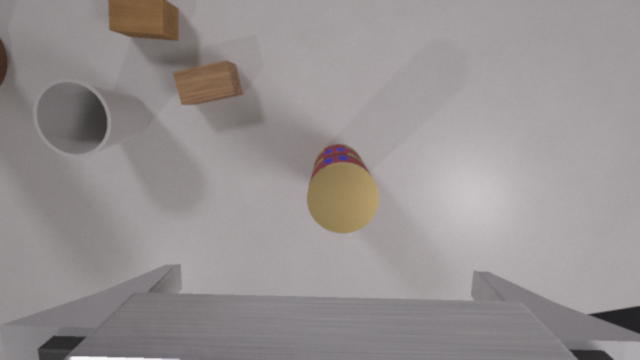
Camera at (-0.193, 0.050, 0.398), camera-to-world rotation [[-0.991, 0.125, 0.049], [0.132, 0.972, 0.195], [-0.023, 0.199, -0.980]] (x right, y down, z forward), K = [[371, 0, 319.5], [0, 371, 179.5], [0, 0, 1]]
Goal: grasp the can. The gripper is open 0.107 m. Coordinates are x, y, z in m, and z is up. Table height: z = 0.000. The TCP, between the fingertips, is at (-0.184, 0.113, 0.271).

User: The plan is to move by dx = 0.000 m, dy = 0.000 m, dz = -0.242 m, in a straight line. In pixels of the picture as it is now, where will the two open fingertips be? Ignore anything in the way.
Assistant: (274, 167) and (380, 169)

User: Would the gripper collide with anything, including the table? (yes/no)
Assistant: yes

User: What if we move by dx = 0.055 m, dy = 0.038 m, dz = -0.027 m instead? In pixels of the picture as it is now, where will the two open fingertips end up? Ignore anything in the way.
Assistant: (105, 337) and (333, 343)

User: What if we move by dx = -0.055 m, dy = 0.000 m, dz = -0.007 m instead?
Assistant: (328, 251) and (611, 257)

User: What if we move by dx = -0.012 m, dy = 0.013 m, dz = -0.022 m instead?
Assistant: (234, 277) and (482, 283)

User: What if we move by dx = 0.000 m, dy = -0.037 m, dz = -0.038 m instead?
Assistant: (197, 163) and (435, 167)
